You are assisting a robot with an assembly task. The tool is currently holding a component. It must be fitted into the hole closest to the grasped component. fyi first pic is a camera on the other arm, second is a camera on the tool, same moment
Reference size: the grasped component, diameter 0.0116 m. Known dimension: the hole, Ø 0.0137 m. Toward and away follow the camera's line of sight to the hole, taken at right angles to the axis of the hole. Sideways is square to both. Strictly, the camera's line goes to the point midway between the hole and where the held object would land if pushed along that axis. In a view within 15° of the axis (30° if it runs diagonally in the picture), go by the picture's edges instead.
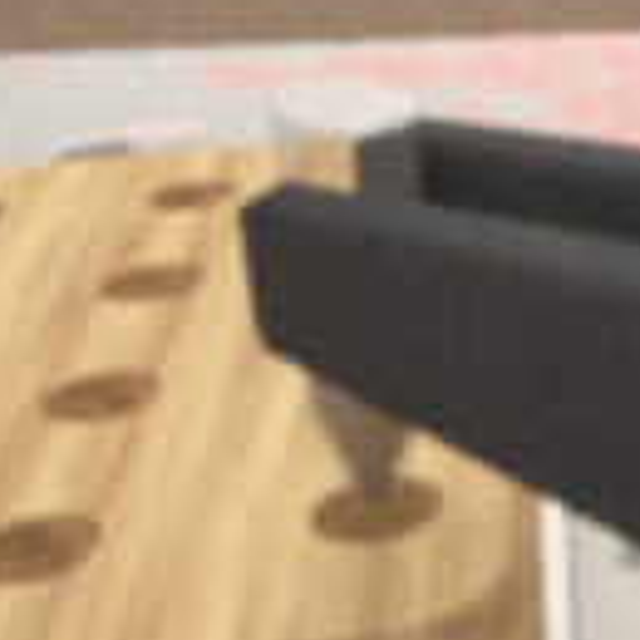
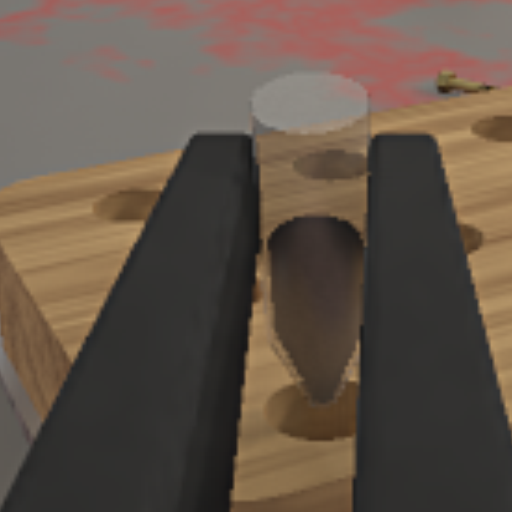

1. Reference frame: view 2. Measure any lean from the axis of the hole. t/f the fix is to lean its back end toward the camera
false

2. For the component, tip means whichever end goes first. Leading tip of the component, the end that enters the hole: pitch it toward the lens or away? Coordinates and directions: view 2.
Toward the lens

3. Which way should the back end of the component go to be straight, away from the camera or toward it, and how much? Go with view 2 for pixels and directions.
Away from the camera, 12 degrees.
